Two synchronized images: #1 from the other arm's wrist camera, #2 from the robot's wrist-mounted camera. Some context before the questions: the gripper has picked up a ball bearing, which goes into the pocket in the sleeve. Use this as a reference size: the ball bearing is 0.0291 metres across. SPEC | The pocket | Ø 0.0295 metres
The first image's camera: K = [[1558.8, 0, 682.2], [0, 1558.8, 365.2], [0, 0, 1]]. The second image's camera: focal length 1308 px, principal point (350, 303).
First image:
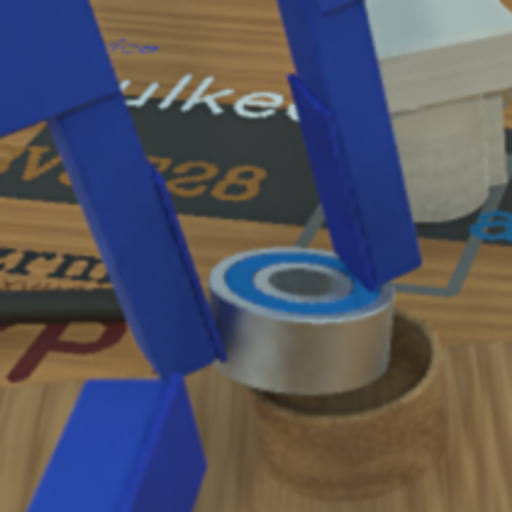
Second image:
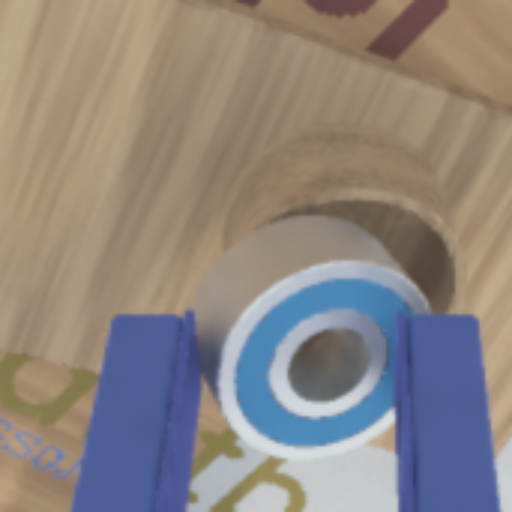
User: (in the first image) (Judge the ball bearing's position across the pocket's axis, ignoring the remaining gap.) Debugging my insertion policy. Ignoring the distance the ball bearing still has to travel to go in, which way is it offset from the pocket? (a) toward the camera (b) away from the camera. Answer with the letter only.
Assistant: a

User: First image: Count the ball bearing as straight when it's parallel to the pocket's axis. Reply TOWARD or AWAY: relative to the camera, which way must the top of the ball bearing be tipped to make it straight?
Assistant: TOWARD

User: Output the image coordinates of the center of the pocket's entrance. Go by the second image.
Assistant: (348, 293)

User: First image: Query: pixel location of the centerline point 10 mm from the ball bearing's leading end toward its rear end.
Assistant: (302, 297)

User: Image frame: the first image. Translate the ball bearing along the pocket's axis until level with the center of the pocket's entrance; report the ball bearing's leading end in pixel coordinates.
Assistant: (301, 372)

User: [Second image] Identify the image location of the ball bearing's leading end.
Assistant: (295, 314)

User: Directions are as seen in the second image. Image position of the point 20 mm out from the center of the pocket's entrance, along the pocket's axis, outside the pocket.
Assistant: (366, 390)

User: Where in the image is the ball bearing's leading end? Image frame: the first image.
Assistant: (298, 353)

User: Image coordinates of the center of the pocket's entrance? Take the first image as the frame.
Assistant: (343, 358)

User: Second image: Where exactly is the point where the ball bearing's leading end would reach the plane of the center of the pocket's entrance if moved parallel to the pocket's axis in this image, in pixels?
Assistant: (293, 296)

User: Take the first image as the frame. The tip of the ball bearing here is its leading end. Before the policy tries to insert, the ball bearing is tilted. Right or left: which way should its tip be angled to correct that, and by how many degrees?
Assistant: Right, 12.1 degrees

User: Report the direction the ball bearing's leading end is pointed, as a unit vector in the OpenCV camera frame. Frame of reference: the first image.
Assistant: [-0.17, 0.89, 0.42]

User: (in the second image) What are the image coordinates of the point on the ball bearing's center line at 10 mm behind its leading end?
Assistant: (322, 354)

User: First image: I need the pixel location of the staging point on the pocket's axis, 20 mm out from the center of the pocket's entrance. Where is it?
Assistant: (328, 259)
